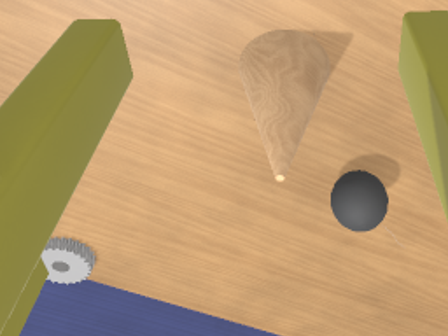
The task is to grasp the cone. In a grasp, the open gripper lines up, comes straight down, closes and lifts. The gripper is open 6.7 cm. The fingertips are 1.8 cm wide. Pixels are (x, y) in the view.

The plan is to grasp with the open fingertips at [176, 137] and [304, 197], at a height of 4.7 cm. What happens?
The fingers miss it, and close on air.
